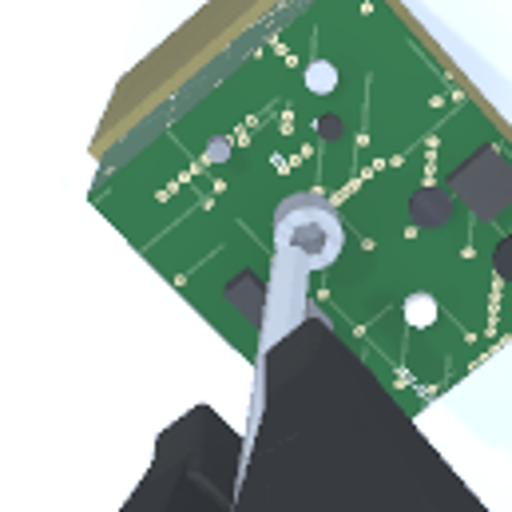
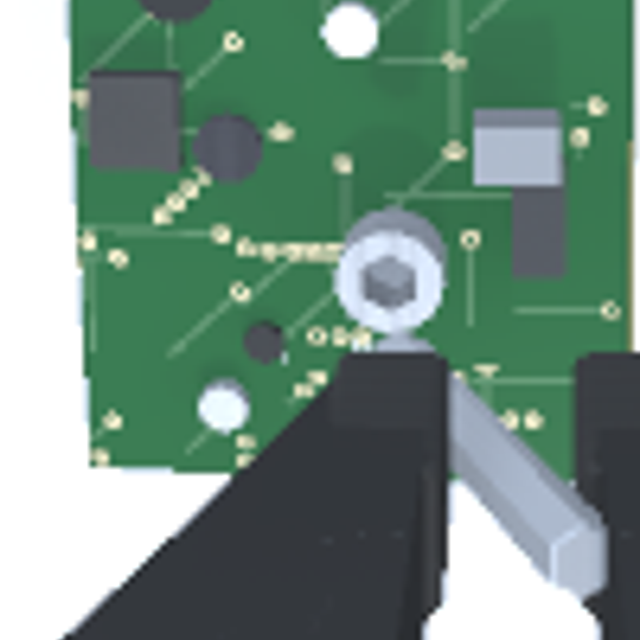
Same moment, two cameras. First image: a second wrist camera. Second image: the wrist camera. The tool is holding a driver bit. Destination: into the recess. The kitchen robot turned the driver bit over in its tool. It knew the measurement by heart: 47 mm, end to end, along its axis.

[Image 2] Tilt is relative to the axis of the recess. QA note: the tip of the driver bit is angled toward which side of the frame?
Left
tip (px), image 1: (291, 258)

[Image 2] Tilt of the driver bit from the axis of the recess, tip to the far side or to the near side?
far side

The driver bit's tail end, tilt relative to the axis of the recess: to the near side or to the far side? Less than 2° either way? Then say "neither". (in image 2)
near side
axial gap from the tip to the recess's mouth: 10 mm
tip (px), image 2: (398, 356)

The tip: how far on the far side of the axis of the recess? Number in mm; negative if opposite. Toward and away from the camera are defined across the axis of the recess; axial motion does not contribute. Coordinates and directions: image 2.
+3

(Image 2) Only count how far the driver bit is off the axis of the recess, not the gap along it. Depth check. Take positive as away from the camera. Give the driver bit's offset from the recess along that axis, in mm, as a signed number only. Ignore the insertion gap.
+3
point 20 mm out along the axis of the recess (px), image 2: (371, 373)
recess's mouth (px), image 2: (389, 283)

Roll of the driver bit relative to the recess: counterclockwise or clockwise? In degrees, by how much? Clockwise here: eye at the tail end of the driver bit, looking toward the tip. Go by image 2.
Hard to tell from this view: probably between 20° clockwise and 7° counterclockwise. A closer look or another angle would help.
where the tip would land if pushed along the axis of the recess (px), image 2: (405, 313)
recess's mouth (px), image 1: (308, 239)
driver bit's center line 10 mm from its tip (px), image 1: (284, 308)
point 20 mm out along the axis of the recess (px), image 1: (320, 299)
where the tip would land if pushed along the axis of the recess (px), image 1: (287, 231)
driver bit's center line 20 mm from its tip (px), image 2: (462, 427)
